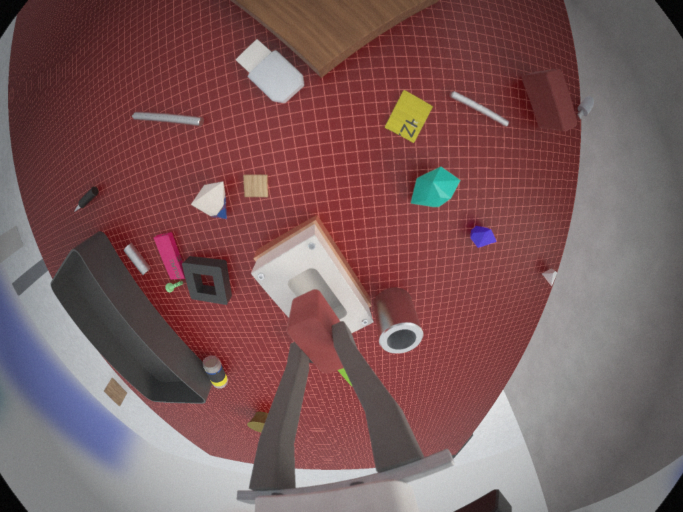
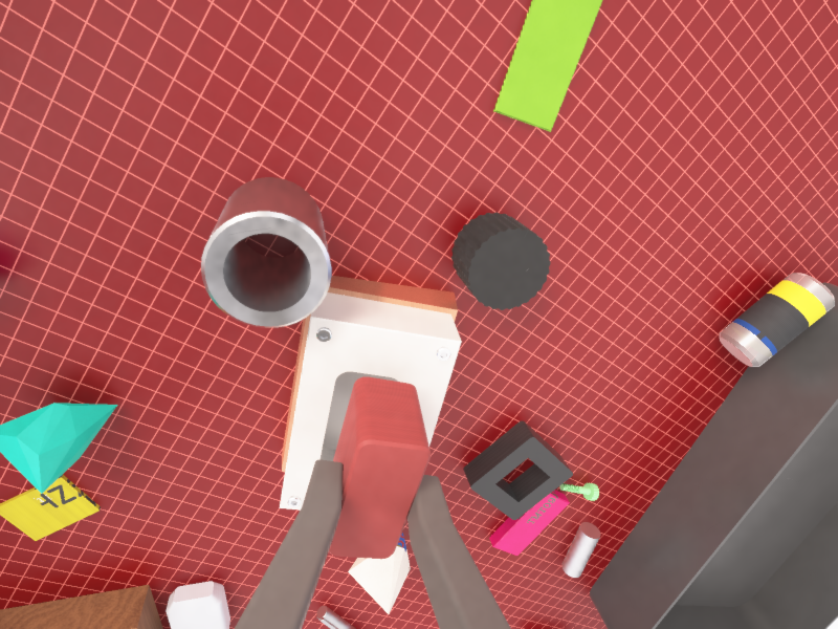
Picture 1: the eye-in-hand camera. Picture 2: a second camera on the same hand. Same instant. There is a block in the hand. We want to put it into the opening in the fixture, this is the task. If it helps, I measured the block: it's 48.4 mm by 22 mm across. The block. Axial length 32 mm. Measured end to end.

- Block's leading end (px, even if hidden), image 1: (321, 317)
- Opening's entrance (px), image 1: (318, 299)
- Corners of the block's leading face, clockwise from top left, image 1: (291, 299), (316, 288), (348, 333), (324, 342)
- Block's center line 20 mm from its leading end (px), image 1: (320, 336)
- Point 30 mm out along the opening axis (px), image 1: (319, 325)
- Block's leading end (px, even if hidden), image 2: (371, 433)
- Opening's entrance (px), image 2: (358, 430)
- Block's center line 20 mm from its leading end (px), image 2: (374, 475)
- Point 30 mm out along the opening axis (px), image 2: (357, 488)
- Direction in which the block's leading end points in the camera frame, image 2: [-0.14, -0.46, 0.88]
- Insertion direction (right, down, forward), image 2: [-0.10, -0.42, 0.90]
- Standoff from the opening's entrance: 11 mm
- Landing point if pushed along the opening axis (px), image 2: (371, 414)
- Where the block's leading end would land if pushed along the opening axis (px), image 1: (320, 308)
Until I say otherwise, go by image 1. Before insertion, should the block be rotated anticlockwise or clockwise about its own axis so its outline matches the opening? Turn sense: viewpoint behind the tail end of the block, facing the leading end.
Anticlockwise
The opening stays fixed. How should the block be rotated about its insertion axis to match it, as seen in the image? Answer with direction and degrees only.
counterclockwise 2 degrees
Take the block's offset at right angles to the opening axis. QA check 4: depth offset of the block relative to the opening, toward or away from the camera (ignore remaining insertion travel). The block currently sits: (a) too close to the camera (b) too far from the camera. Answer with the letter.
b
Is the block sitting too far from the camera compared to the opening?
Yes
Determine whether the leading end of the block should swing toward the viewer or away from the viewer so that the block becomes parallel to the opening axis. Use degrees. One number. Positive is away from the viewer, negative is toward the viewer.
0
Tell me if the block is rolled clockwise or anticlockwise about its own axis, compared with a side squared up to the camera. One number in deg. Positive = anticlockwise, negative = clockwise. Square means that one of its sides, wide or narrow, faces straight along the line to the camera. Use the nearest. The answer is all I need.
31
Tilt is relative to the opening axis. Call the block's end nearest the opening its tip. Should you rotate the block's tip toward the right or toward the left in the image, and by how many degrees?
Toward the left, 3°
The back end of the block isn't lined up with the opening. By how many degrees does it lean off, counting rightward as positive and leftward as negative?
-3°
